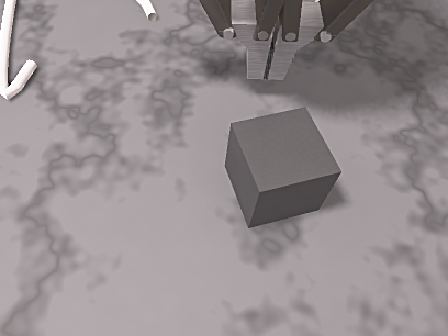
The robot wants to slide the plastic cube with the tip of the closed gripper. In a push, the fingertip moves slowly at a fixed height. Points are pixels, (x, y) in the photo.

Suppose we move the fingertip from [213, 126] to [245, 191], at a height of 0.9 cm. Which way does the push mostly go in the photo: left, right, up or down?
down

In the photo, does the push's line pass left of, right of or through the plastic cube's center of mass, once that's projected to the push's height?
Left of it

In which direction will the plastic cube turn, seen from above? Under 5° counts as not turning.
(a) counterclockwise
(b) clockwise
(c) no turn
a
